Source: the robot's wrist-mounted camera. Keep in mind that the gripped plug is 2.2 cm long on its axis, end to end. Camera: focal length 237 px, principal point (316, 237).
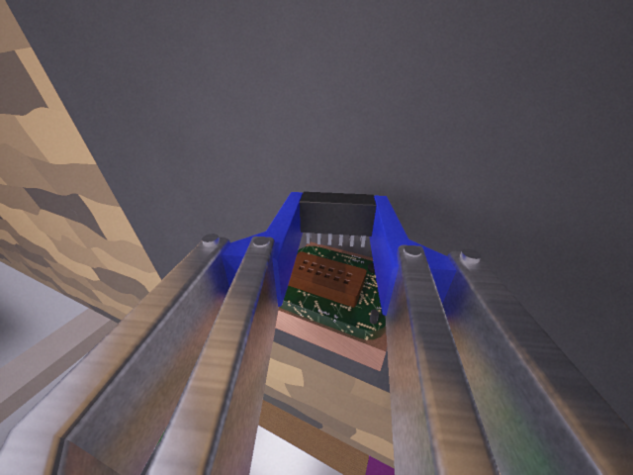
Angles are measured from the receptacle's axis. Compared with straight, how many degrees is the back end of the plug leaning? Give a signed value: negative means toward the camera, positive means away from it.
+3°

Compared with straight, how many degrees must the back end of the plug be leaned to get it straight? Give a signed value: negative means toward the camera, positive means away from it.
-3°

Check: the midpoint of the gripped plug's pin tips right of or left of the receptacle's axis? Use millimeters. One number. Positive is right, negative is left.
5

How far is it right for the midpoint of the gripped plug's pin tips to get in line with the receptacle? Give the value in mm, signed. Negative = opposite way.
-5

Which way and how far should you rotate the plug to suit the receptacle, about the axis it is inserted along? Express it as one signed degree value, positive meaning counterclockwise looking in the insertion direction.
-18°

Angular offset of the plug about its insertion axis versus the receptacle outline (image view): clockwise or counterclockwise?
counterclockwise

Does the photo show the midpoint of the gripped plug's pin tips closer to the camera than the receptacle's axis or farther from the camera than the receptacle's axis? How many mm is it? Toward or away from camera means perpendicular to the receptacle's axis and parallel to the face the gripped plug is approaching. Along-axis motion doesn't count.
0 mm

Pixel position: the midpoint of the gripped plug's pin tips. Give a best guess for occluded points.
(335, 241)

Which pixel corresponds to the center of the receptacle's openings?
(325, 271)

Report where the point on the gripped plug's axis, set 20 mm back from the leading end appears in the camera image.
(337, 202)

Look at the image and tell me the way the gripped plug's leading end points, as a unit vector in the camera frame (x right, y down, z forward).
[-0.01, 0.84, 0.54]

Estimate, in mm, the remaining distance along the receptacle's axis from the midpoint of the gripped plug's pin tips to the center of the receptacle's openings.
20 mm

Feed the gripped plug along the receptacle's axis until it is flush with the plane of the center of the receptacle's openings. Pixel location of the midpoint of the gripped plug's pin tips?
(334, 272)
